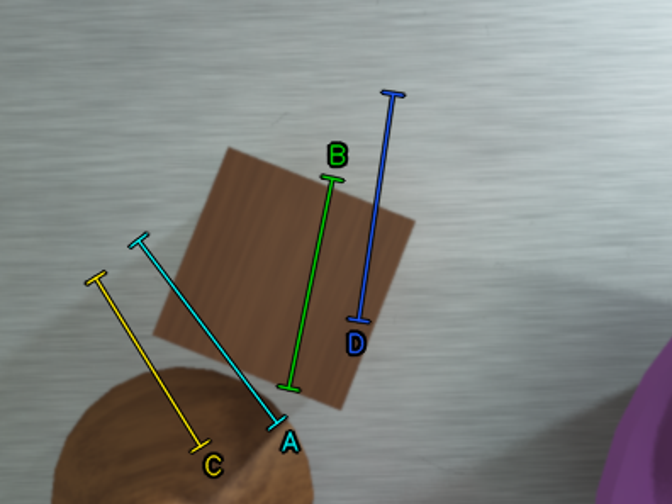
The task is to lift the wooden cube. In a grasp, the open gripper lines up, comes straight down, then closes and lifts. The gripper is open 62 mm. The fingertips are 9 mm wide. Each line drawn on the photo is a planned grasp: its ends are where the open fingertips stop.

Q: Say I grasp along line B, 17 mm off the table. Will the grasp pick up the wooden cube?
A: Yes
